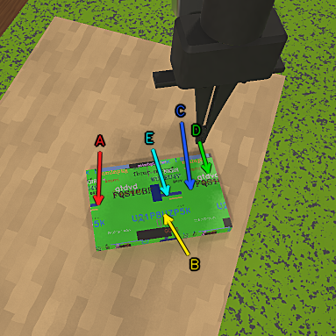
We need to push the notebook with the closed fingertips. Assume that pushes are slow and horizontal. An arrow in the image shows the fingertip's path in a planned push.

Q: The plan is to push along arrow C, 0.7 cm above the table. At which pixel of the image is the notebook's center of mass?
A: (156, 200)

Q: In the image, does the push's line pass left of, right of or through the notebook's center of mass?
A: Right of it

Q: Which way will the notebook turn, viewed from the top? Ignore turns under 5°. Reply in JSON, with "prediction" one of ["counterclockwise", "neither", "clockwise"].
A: {"prediction": "clockwise"}
